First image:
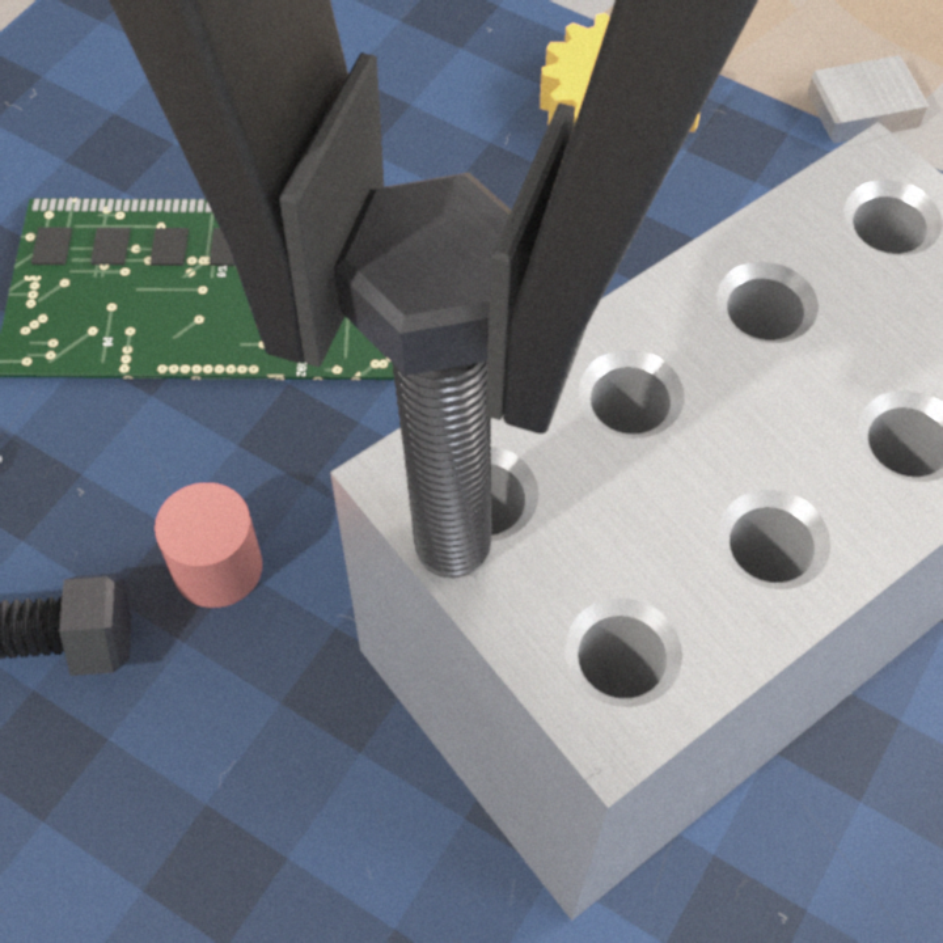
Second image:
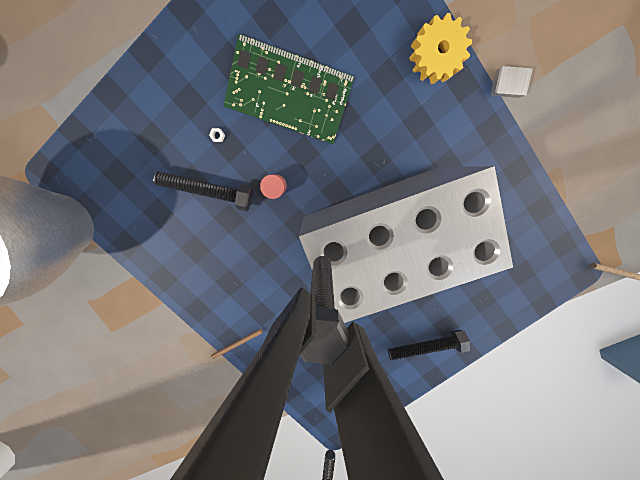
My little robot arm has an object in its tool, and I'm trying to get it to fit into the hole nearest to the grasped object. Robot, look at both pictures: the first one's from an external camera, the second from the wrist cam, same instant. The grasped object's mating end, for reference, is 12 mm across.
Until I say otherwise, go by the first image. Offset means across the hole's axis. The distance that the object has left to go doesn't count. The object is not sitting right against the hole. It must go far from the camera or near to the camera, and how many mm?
Far from the camera, by 9.2 mm.
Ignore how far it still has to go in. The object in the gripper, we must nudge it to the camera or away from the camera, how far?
Away from the camera, 9.2 mm.
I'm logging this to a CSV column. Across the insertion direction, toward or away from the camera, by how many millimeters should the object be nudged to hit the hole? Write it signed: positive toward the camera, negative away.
-9.2
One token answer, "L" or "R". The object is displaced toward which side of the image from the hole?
L
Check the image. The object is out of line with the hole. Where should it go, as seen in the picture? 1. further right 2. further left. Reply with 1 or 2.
1
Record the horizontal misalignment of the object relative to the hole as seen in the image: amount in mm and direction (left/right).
4.7 mm left
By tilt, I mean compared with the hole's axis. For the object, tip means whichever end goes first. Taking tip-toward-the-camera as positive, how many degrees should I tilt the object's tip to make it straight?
3 degrees
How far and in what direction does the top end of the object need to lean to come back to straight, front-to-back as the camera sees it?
3° away from the camera
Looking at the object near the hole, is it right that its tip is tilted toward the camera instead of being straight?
No
